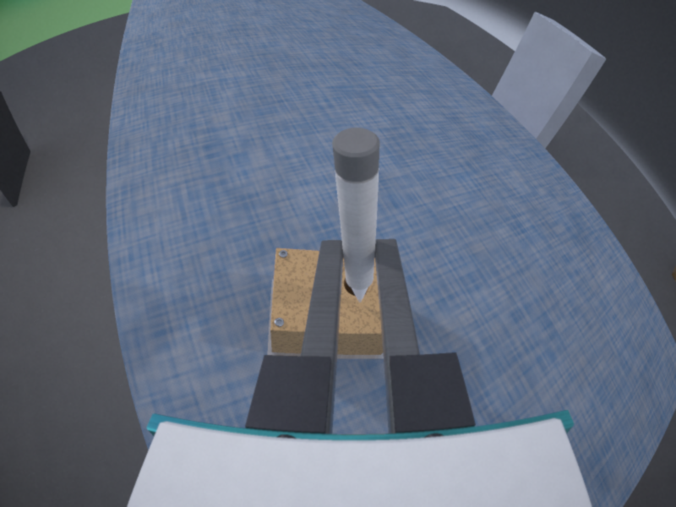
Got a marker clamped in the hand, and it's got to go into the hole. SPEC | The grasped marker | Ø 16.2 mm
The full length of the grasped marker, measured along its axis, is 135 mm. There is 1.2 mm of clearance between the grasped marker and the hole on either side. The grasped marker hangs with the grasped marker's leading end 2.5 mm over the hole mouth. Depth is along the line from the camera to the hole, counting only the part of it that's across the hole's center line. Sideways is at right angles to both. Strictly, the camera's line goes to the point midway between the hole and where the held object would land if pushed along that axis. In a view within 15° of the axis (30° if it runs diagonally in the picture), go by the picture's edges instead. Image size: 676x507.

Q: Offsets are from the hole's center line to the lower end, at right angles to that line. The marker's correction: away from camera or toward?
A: Away from the camera.

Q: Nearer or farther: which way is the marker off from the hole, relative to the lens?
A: Nearer

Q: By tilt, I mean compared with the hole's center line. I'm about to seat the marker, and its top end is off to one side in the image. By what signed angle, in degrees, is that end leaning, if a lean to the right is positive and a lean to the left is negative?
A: -12°

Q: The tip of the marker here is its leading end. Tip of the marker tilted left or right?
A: Right

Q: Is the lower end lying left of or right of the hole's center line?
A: Right

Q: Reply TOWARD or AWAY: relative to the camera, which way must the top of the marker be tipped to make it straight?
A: AWAY

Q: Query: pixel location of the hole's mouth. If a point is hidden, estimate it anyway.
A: (356, 284)

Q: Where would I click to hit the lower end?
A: (359, 301)

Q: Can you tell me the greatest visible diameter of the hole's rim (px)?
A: 26

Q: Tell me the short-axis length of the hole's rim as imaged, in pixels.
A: 23

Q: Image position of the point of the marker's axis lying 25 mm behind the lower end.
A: (359, 285)

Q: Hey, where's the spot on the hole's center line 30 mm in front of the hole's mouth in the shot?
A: (367, 263)

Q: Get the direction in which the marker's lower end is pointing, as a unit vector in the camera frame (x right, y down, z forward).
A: [0.07, 0.53, 0.85]

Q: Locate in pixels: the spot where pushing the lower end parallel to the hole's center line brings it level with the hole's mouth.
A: (359, 303)

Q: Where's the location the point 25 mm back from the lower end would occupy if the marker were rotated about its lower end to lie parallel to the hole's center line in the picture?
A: (369, 285)
